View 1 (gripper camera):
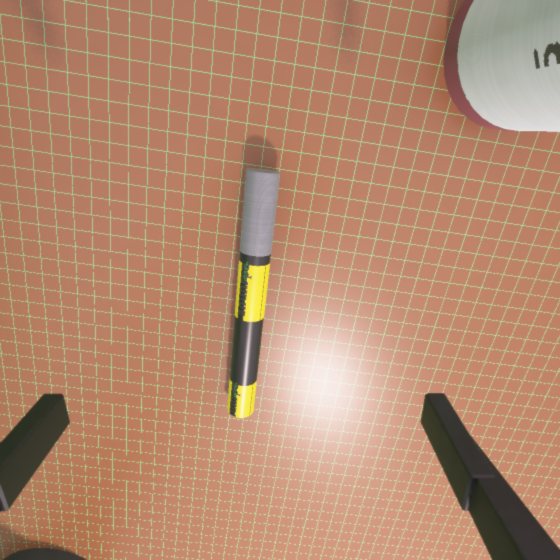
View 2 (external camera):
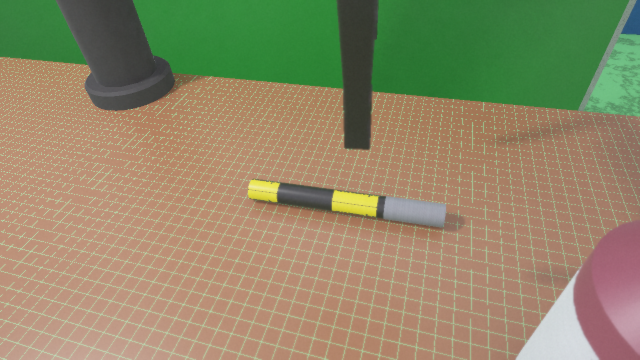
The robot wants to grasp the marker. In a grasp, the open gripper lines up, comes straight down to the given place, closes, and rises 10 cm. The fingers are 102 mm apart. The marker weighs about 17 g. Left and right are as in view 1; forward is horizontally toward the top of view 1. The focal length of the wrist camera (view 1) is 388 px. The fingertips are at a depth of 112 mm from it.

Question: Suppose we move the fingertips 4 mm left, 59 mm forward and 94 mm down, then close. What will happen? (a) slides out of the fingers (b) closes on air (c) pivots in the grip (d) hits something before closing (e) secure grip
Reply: a
